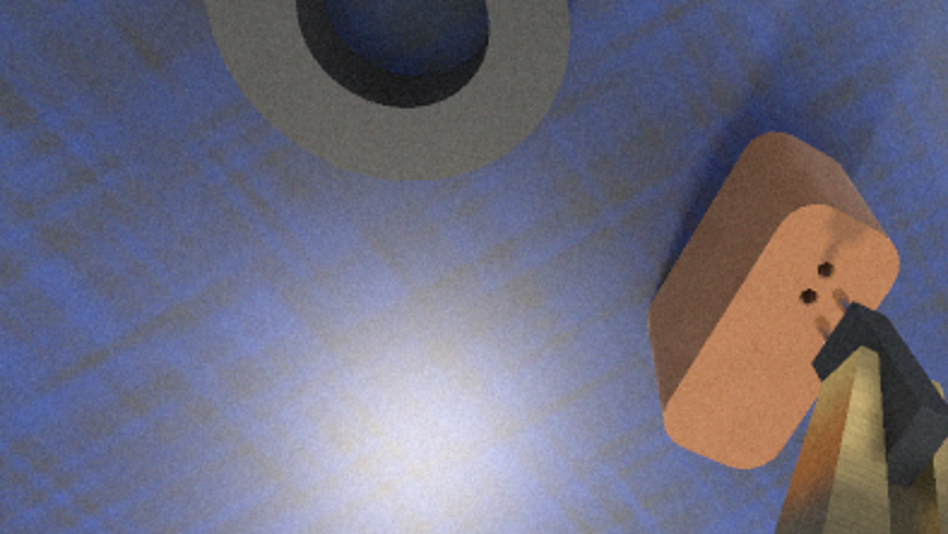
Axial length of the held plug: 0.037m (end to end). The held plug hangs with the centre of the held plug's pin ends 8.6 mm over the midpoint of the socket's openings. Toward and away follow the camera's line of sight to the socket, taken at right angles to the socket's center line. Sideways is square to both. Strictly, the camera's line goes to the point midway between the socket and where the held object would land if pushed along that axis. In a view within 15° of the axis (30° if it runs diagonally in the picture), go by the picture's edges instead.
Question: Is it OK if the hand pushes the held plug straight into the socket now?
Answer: Not yet. Swing the held plug's back end 3° to the left and 6° toward the viewer, pivoting on its leading end. Then guide it straight in.
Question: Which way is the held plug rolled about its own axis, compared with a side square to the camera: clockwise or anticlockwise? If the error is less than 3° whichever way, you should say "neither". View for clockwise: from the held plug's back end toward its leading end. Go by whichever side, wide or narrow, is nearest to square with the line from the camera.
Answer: anticlockwise
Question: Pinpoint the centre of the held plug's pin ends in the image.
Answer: (829, 307)
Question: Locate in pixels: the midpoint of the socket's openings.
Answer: (817, 283)
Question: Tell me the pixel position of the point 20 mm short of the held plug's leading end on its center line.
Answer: (872, 378)
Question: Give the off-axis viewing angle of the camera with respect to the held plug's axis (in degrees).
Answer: 34
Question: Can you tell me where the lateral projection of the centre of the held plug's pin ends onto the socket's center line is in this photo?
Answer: (828, 307)
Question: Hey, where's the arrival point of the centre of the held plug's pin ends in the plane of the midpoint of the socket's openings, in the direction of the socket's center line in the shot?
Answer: (817, 284)
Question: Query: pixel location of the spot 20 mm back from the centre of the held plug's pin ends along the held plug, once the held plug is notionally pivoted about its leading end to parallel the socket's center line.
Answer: (860, 371)
